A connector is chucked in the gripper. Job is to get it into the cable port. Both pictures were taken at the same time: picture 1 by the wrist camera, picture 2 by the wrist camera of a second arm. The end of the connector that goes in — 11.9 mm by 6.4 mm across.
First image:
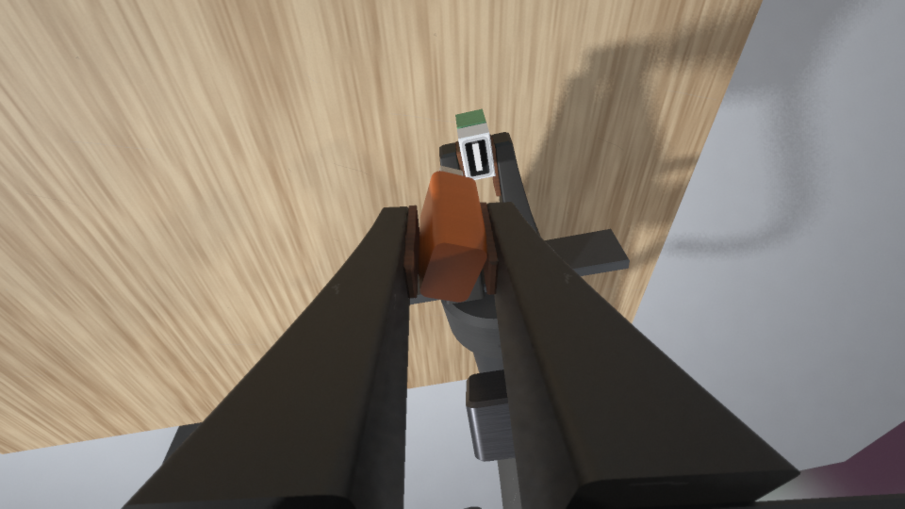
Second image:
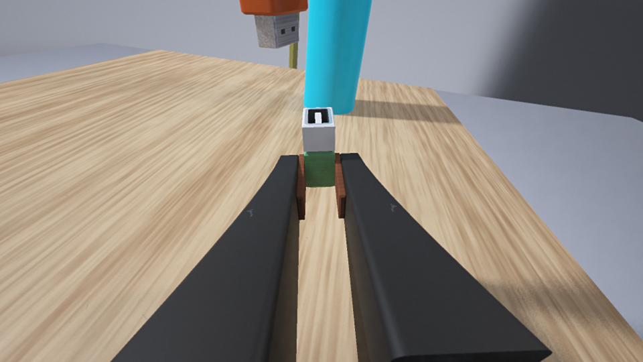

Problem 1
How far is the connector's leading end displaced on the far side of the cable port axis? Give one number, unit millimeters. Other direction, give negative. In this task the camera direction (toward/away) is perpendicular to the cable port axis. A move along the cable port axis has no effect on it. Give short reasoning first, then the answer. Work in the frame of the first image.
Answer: The first image: leading end at (446, 186), cable port at (477, 158)
The second image: leading end at (279, 44), cable port at (318, 115)
Let g be the gap along the axis, d the offset away from the first image's camera, and s the offset to the right in the first image
s ≈ -10.4 mm
In the first image it looks 5.4 mm out along the axis: 0.43 g + 0.9 d + 0.09 s = 5.4
In the second image it looks 19.9 mm out along the axis: 0.93 g - 0.37 d - 0.02 s = 19.9
Solving: g = 20.1 mm, d = -2.6 mm
Answer: -2.6
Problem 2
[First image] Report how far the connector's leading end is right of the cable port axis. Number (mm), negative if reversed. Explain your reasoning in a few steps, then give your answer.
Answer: Leading end at (446, 186), cable port at (477, 158)
Gap along the axis ≈ 20.1 mm
Pushed straight in, it lands at (444, 155)
Its miss has a component of 32.3 px left
Scale that way ≈ 3.09 px/mm
Offset = 32.3 / 3.09 = 10.5 mm
Answer: -10.5
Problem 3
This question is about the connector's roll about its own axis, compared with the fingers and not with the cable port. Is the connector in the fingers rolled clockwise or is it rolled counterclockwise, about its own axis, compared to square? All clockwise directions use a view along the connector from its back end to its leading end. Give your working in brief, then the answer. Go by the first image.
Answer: Across its leading end, its midline runs from (435, 183) to (457, 188)
Square in the fingers, that would run from (434, 187) to (457, 185)
So it's rolled about 18° clockwise
Answer: Clockwise
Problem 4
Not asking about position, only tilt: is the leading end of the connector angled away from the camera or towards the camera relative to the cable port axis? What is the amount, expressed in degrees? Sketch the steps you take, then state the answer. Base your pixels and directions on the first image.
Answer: Leading end at (446, 186)
30 mm back along its center line: (451, 257)
If it were straight, that would be at (449, 255)
The difference has a component of 2.6 px away from the camera
At about 3.53 px/mm, that's 2.6 / 3.53 = 0.7 mm
Its back end leans asin(0.7 / 30) = 1° that way, so its leading end points towards the camera
Answer: 1° towards
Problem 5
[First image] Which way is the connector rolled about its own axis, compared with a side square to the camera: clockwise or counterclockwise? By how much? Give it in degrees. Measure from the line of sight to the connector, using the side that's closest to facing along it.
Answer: 19° clockwise
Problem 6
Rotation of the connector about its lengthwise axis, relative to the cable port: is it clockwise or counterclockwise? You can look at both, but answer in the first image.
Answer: Clockwise
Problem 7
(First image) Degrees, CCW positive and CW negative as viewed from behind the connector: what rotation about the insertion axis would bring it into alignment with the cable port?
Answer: 28°
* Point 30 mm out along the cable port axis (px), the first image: (487, 208)
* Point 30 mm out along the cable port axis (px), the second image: (314, 0)
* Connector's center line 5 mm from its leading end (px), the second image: (277, 23)
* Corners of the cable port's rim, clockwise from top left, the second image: (308, 109), (327, 108), (329, 123), (307, 123)
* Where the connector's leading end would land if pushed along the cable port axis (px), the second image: (286, 112)
